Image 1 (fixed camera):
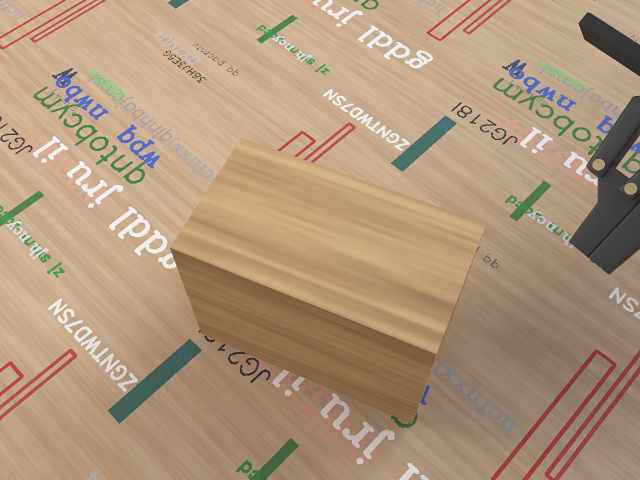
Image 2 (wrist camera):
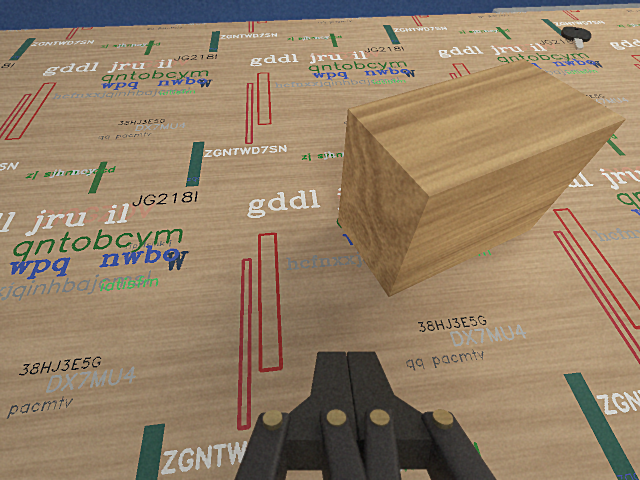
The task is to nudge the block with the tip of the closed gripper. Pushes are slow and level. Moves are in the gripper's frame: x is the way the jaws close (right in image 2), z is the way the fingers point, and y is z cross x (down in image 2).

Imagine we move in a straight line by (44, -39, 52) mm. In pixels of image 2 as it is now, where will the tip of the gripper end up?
(436, 212)

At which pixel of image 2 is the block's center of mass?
(455, 179)

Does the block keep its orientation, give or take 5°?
Yes

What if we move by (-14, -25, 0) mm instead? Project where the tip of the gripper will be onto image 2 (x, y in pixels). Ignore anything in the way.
(304, 295)

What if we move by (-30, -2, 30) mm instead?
(266, 312)
